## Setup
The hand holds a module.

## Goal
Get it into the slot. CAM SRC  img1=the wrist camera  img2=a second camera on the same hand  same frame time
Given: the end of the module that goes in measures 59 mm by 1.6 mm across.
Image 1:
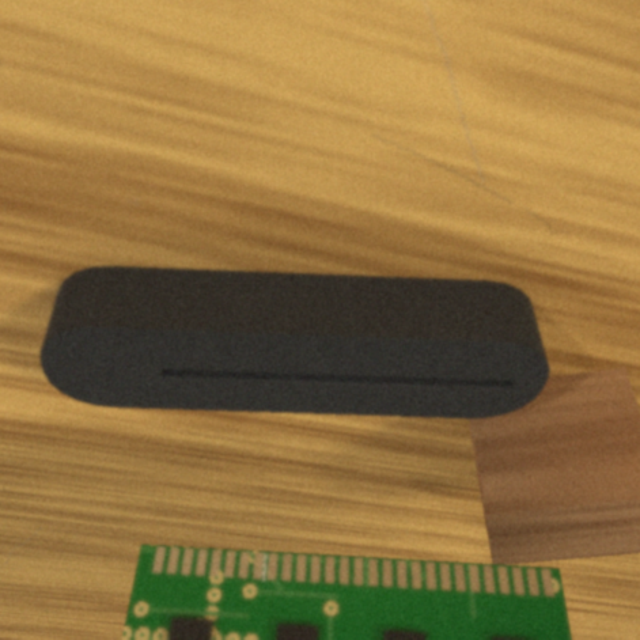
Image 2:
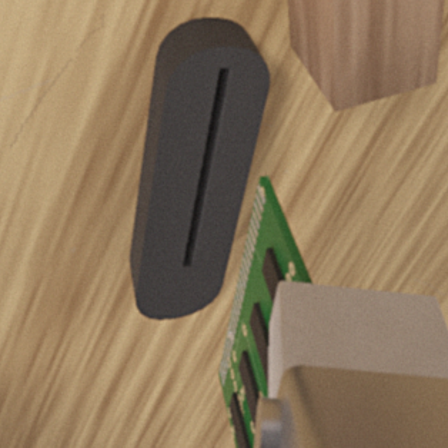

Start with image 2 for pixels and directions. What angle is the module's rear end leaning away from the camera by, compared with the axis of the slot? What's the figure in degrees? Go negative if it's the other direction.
3
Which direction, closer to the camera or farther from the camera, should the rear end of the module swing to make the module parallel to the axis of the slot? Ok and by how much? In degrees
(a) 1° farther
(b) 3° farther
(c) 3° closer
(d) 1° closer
c
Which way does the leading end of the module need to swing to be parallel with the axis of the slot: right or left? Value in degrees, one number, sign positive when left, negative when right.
1
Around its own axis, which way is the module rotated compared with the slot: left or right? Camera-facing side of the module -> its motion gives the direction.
left
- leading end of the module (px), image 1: (347, 557)
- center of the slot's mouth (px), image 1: (339, 379)
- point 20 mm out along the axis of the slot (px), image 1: (344, 490)
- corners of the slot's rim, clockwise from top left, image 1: (163, 369), (513, 381), (510, 389), (164, 377)
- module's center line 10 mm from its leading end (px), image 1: (346, 632)
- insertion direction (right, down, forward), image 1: [0.00, -0.72, 0.69]
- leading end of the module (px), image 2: (239, 286)
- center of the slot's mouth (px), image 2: (204, 177)
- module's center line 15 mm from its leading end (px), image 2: (263, 364)
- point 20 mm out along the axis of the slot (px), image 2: (226, 244)
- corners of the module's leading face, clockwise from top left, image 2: (258, 179), (267, 178), (225, 368), (218, 370)
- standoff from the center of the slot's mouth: 30.1 mm
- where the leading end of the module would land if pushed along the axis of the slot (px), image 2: (203, 176)
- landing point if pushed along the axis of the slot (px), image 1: (340, 379)
